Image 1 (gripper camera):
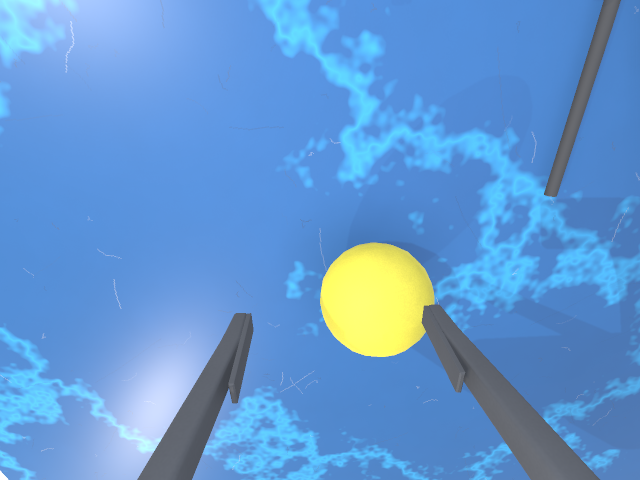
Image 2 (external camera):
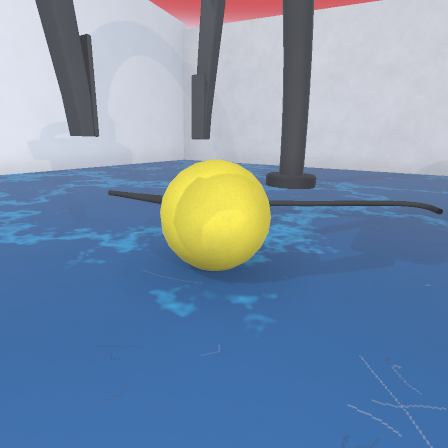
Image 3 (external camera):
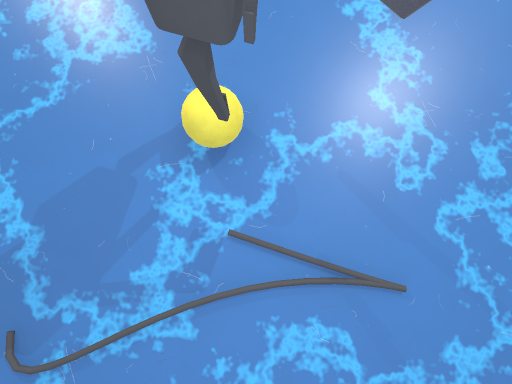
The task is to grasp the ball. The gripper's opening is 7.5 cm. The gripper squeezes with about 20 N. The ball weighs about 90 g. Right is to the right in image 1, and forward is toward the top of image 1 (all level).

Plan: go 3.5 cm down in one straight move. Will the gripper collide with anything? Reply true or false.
true
